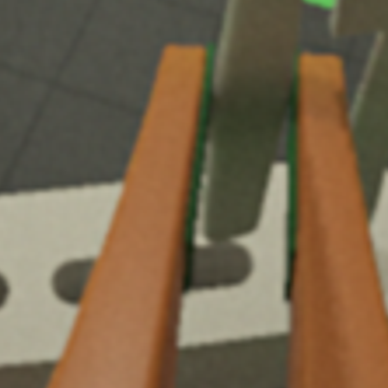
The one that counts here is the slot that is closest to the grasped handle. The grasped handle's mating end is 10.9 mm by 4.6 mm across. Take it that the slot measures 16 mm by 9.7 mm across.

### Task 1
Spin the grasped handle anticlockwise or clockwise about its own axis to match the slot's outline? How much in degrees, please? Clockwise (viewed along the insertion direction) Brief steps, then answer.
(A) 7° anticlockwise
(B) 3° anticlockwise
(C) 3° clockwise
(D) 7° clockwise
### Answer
Across its leading end, its midline runs from [211, 237] to [246, 229]
Matched to the slot, that would run from [211, 235] to [246, 231]
So it's rolled about 7° anticlockwise
Final answer: D
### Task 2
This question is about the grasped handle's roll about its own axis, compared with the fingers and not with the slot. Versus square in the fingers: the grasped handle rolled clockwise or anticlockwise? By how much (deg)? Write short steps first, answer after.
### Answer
Across its leading end, its midline runs from [211, 237] to [246, 229]
Square in the fingers, that would run from [211, 231] to [246, 234]
So it's rolled about 19° anticlockwise
Final answer: 19° anticlockwise
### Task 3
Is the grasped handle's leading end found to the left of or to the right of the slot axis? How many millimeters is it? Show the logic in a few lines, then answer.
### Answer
Leading end at [228, 233], slot at [213, 266]
Gap along the axis ≈ 15.7 mm
Pushed straight in, it lands at [227, 262]
Its miss has a component of 13.9 px to the right
Scale that way ≈ 5.11 px/mm
Offset = 13.9 / 5.11 = 2.7 mm
Final answer: 2.7 mm right
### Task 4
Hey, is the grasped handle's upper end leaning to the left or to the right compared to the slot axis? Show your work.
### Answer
Leading end at [228, 233]
50 mm back along its center line: [247, 116]
If it were straight, that would be at [234, 102]
The difference has a component of 13.8 px to the right
At about 7.19 px/mm, that's 13.8 / 7.19 = 1.9 mm
Its upper end leans asin(1.9 / 50) = 2° that way, so its leading end points to the left
Final answer: Right
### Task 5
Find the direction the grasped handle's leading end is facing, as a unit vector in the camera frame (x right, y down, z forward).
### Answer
[-0.06, 0.51, 0.86]
